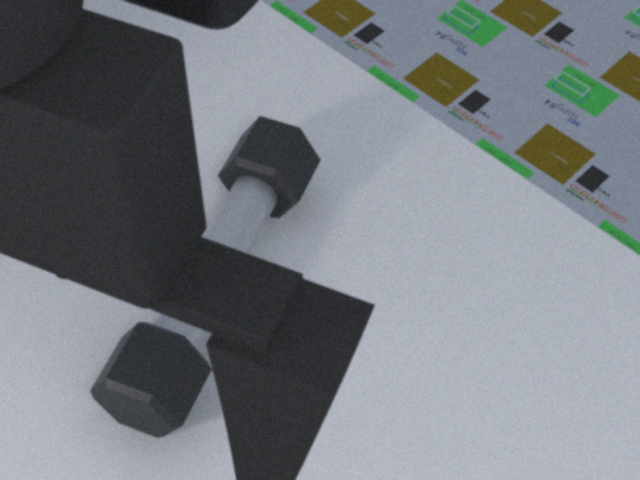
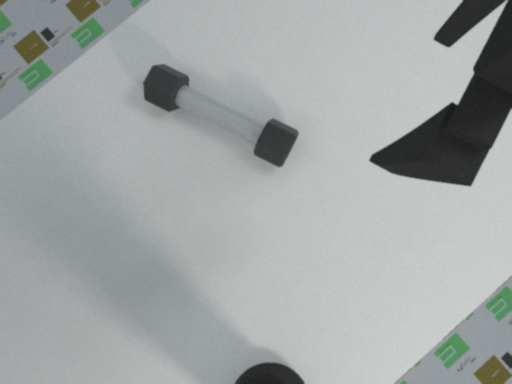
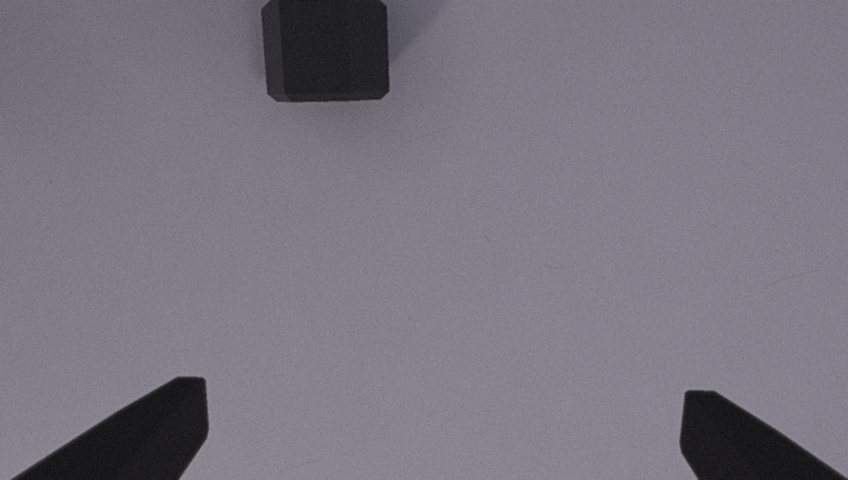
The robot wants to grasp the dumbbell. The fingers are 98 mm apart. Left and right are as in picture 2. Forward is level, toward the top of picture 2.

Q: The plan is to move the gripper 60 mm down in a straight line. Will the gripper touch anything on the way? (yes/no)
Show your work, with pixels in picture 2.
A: Path of the gripper's tip: (410, 100) to (380, 123)
Height above the table: 148 mm to 88 mm
Nothing is in the way.
Answer: no
